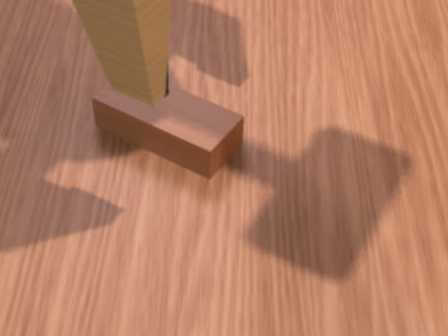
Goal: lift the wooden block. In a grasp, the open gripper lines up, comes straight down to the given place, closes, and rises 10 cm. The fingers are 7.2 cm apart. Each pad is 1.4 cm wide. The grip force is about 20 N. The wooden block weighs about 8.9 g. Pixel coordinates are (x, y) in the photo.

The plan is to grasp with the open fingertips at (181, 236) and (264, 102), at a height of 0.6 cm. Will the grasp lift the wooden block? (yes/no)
no
